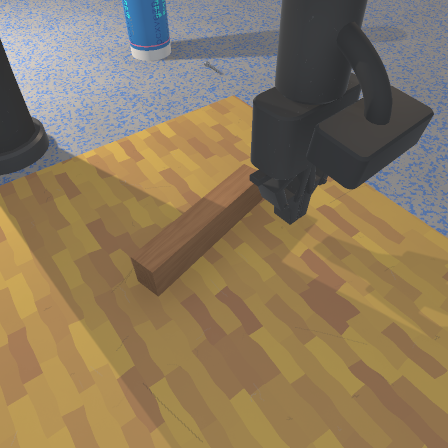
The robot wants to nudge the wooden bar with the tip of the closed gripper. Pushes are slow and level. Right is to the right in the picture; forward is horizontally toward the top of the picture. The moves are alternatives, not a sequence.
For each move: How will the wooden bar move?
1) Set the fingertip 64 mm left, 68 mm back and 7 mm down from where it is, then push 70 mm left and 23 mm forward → It slides, and turns clockwise by about 30° (seen from above).
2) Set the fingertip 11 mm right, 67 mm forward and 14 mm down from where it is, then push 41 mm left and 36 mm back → It slides along with almost no turn.
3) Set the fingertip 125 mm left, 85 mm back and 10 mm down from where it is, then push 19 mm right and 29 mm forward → It slides along with almost no turn.
